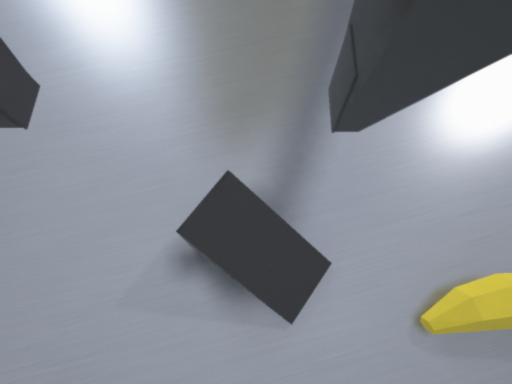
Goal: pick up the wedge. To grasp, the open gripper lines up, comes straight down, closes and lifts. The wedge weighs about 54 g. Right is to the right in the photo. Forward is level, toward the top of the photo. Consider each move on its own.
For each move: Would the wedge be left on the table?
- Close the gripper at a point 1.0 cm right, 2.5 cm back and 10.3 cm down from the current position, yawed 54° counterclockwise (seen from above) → No
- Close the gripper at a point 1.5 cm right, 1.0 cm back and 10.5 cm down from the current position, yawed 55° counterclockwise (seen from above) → No
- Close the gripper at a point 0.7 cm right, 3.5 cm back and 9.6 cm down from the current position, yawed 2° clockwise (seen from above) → Yes
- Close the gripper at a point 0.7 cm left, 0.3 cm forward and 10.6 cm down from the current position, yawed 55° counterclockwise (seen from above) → No
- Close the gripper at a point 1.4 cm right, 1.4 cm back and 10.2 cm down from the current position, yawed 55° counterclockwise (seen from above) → No
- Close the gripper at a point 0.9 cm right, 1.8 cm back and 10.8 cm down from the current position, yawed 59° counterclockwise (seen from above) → No
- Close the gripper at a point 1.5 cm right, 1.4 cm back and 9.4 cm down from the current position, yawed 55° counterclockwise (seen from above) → No
